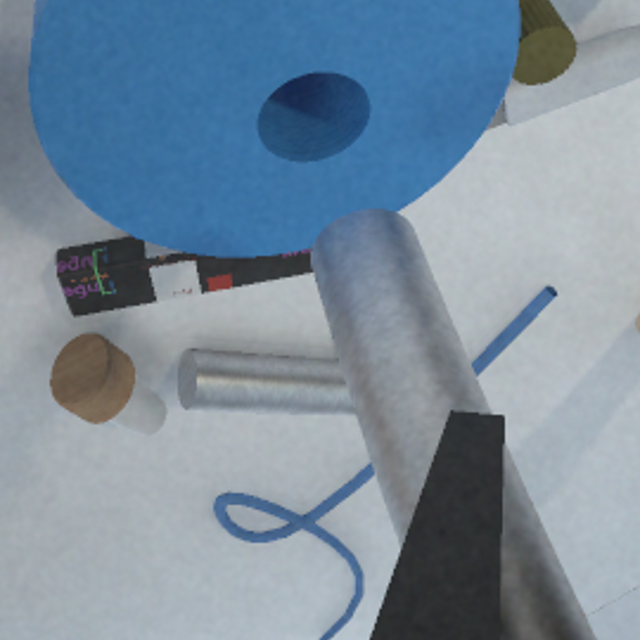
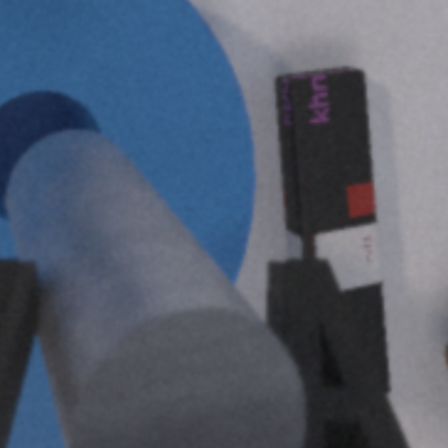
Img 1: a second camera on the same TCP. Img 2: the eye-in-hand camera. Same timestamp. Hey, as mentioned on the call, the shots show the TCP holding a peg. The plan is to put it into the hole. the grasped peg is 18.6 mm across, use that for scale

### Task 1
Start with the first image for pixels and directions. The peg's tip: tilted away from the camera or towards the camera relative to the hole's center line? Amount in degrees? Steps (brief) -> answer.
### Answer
If it were straight, the peg would be seen about 52° from end-on
It's seen about 47° from end-on
Its tail end leans 52 - 47 = 5° towards the camera, so its tip points away from the camera
Answer: 5° away
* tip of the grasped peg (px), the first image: [363, 250]
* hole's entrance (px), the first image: [314, 118]
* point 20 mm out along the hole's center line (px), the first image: [337, 190]
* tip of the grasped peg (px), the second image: [72, 194]
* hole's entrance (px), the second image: [39, 157]
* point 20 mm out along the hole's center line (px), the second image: [61, 178]
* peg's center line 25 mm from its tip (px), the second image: [96, 241]
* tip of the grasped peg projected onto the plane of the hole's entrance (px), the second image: [30, 154]
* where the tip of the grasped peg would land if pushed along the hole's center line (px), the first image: [317, 112]
